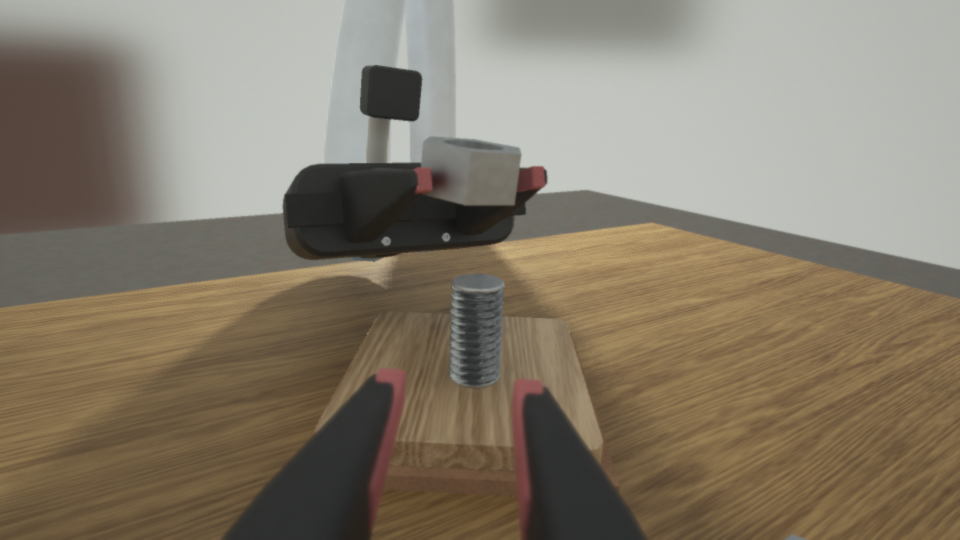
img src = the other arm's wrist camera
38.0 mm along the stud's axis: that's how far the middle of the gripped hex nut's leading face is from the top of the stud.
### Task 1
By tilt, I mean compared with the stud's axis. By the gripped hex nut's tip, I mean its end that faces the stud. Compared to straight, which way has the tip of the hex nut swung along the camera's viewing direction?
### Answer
Away from the camera
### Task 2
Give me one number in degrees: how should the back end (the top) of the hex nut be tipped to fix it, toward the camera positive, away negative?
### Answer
-2°
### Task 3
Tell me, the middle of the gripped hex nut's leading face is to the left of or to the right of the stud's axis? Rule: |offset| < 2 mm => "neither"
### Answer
left
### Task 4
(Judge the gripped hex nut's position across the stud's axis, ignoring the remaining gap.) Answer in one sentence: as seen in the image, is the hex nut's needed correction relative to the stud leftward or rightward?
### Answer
Its needed correction is rightward.
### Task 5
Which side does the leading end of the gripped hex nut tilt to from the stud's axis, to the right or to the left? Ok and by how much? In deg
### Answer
left, 5°
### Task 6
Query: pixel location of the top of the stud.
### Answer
(477, 281)
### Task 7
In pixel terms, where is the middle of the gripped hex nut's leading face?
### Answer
(467, 194)
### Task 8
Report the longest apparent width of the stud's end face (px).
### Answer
49 px
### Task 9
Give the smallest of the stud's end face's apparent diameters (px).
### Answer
15 px
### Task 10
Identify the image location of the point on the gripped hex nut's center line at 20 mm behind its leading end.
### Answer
(473, 145)
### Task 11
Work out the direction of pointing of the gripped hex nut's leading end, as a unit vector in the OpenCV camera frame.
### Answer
[-0.12, 0.94, 0.32]
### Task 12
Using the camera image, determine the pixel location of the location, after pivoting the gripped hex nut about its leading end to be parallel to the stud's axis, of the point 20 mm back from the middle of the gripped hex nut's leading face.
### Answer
(469, 145)
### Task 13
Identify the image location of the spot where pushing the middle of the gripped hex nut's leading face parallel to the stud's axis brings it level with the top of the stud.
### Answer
(465, 280)
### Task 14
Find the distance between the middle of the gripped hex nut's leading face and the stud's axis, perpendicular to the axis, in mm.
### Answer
5.5 mm
